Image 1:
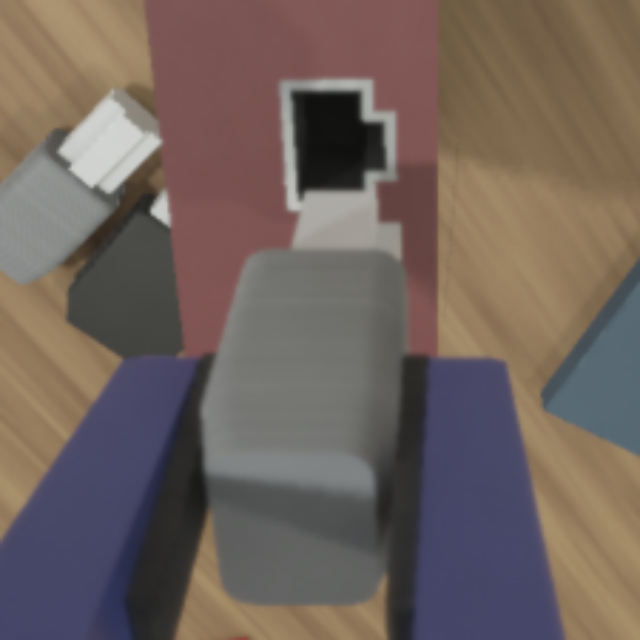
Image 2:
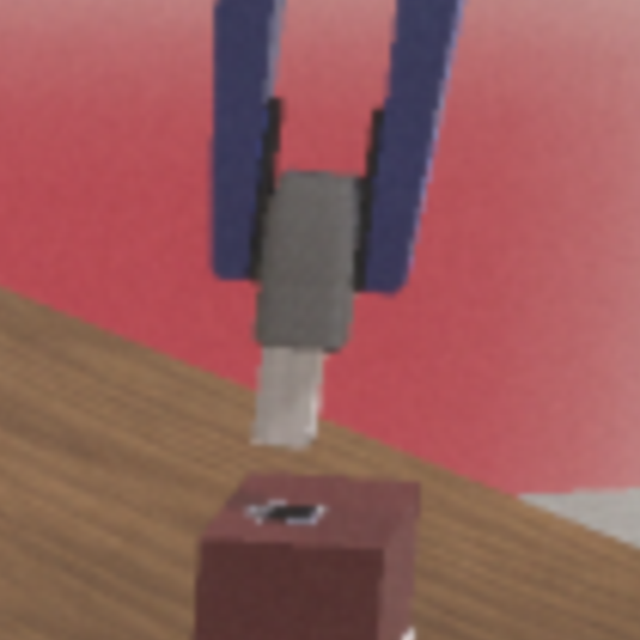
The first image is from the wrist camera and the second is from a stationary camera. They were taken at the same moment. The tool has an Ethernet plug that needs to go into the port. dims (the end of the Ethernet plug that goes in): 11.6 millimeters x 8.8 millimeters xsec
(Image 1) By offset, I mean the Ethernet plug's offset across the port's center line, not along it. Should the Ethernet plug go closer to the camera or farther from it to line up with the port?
Closer

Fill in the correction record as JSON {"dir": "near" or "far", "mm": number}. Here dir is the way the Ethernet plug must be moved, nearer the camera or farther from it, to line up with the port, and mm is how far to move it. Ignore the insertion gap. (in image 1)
{"dir": "near", "mm": 5.9}

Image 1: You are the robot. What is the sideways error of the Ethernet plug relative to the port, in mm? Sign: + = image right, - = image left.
+2.5 mm

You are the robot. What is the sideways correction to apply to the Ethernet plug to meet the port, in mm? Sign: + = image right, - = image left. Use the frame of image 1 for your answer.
-2.5 mm

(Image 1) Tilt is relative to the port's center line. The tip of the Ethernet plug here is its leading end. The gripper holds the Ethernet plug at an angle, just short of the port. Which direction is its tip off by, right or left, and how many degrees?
Right, 2 degrees

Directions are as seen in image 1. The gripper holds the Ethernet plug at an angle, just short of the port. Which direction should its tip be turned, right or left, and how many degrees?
Left, 2 degrees

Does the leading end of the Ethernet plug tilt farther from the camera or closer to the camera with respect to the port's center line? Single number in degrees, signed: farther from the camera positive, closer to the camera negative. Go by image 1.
-3

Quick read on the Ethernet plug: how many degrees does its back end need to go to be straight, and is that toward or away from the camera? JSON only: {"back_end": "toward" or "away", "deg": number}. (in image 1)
{"back_end": "toward", "deg": 3}

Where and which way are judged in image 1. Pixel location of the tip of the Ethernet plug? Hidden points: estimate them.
(343, 244)

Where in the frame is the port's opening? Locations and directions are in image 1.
(329, 146)

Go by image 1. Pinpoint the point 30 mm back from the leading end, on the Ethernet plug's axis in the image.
(310, 441)

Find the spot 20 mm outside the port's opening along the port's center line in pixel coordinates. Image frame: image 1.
(317, 235)

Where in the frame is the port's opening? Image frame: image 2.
(290, 513)

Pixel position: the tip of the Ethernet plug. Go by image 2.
(289, 442)

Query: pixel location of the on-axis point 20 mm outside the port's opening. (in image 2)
(299, 382)

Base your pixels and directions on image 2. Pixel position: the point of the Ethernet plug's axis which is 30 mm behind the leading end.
(312, 242)

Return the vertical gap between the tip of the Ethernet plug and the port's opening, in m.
0.0097 m

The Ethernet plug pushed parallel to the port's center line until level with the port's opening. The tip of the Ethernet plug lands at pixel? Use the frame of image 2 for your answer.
(285, 505)

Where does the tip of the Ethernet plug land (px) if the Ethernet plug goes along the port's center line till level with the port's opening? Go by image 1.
(347, 202)

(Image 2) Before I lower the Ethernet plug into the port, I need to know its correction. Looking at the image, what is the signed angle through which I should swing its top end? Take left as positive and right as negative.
3°

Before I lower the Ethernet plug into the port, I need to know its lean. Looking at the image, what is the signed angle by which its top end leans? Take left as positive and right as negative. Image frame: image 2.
-3°
